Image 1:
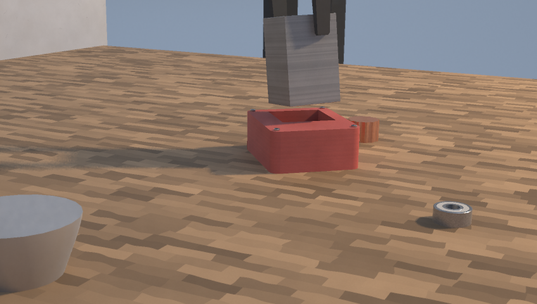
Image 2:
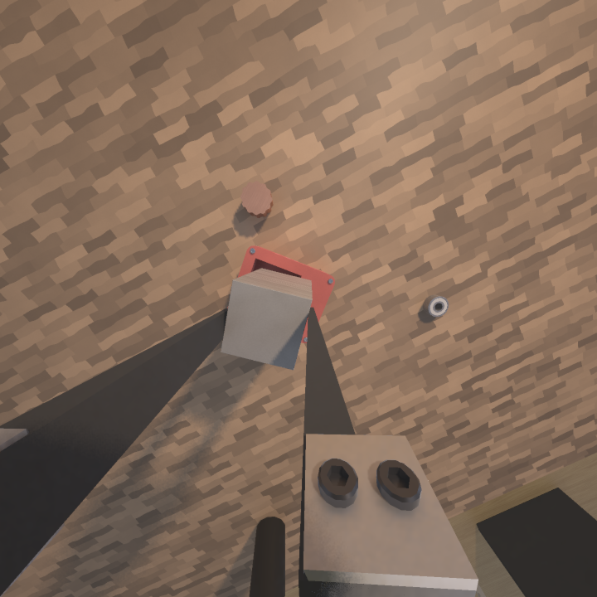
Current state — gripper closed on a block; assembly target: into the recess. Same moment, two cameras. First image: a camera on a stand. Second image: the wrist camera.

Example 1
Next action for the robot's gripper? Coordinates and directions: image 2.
Swing the block's back end 7° to the right, pivoting on its tip. Roll it 8° clockwise, as seen from its back end. Move the block 10.5 mm to the left and 6.0 mm toward the top of the picture. Then guide it straight in.
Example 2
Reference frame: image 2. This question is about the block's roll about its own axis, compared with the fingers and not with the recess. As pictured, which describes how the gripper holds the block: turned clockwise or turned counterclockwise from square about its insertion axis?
It's held turned clockwise from square.
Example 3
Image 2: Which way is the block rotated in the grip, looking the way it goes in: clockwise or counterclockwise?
clockwise
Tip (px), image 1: x=303, y=102
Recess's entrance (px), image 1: x=301, y=115
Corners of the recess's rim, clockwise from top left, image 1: x=268, y=111, x=318, y=109, x=335, y=120, x=282, y=122
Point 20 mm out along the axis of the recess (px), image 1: x=301, y=93
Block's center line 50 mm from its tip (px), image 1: x=300, y=45
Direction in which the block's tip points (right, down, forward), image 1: [0.07, 0.99, 0.16]
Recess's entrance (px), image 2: x=270, y=289
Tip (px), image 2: x=281, y=298
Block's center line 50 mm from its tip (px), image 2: x=271, y=314
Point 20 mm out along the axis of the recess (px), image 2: x=269, y=293
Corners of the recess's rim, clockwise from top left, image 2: x=255, y=258, x=301, y=275, x=284, y=319, x=239, y=303
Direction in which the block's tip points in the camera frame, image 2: [0.05, -0.23, 0.97]
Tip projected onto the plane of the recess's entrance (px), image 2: x=281, y=295
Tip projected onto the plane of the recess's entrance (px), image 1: x=303, y=118
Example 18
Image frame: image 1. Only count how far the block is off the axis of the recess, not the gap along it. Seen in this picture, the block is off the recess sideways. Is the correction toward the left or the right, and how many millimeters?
Toward the left, 2.0 mm
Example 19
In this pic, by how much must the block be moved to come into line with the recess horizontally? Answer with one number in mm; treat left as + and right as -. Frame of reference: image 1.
+2.0 mm
